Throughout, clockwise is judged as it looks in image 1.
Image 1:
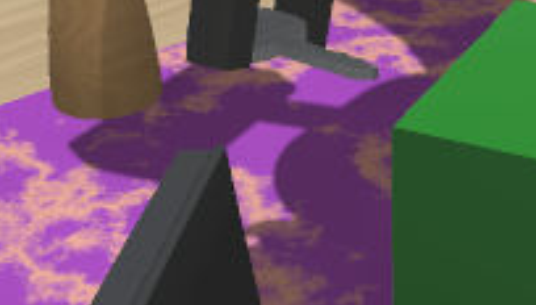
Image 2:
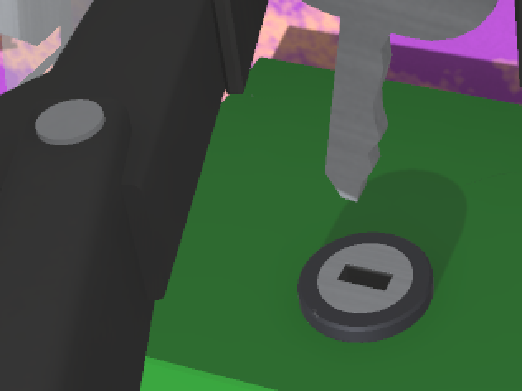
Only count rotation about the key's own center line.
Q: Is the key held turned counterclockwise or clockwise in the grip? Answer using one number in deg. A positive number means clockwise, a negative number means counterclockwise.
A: -16
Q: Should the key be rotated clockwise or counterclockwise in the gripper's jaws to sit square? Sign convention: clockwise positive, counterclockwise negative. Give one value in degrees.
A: 16
